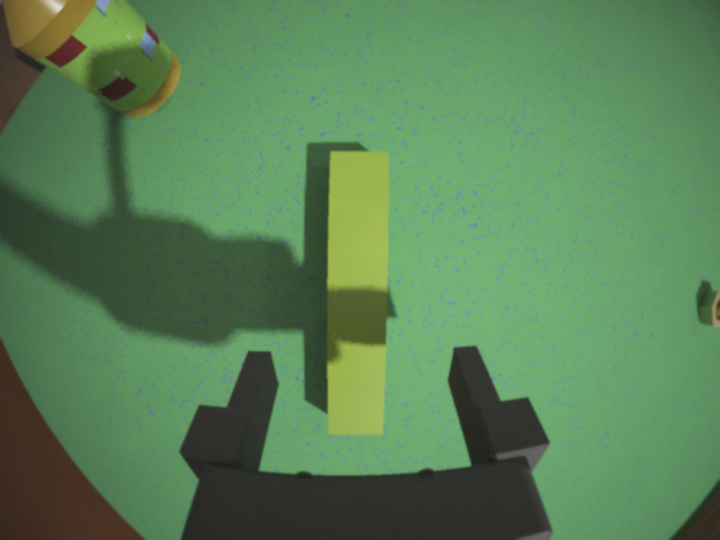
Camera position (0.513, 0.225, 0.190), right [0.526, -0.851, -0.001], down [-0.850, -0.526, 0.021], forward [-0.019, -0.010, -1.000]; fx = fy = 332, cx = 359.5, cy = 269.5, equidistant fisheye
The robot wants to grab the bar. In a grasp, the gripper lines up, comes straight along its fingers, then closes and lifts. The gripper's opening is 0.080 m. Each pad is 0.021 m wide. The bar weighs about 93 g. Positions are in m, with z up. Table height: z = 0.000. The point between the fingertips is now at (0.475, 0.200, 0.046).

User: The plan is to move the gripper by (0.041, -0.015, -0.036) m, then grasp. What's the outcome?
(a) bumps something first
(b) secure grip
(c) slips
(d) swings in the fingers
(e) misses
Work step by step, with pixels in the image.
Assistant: Open fingertips: (352, 299) and (492, 294)
Their height above the table: 0.010 m
Way in: a finger hits the bar at (349, 330).
Answer: a

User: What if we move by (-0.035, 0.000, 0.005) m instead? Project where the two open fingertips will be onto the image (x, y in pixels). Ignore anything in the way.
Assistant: (241, 423) and (409, 425)

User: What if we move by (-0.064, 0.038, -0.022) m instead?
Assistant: (184, 400) and (314, 409)
